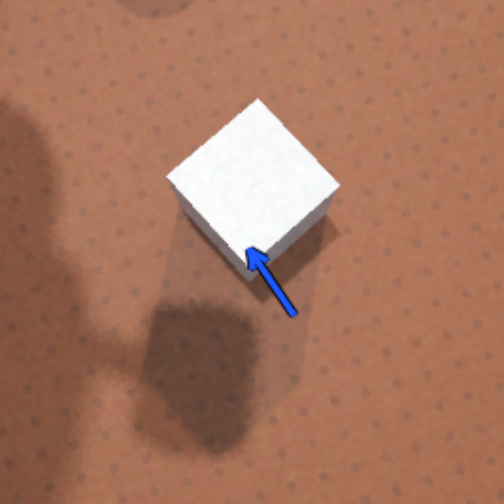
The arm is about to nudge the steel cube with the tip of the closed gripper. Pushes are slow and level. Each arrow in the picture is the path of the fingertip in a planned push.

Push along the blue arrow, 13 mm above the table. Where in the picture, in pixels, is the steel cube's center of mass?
(253, 196)

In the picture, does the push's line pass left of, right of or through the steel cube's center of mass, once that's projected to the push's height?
Left of it

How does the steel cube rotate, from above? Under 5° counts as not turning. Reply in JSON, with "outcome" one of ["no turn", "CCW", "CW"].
{"outcome": "CW"}
